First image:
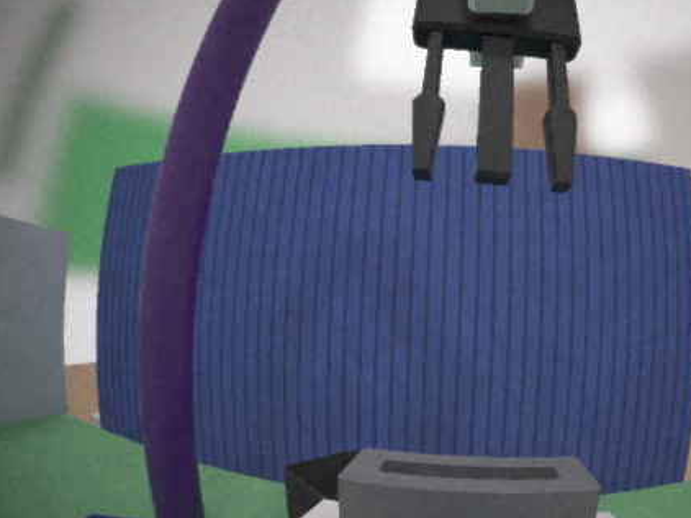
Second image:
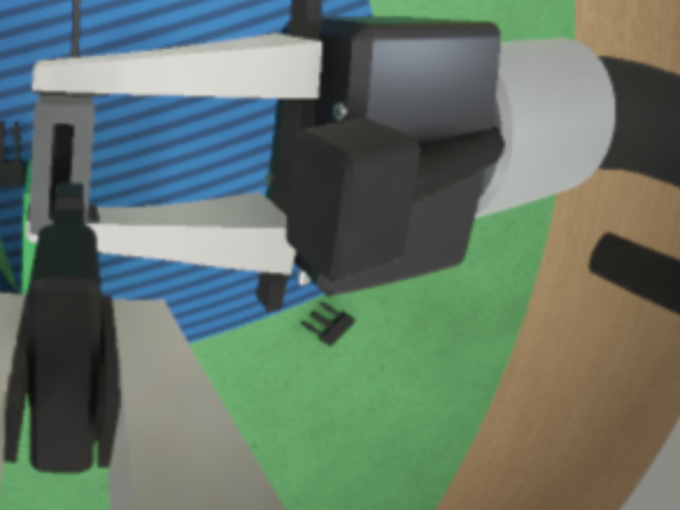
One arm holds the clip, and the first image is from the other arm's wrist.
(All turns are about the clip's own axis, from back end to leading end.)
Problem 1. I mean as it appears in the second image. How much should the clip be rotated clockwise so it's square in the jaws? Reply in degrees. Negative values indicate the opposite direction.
3

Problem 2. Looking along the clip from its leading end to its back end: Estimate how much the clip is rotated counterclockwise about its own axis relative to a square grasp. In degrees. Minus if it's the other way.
-3

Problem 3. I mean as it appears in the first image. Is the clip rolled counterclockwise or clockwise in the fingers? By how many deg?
Clockwise, 3°

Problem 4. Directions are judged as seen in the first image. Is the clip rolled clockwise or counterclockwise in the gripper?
Clockwise
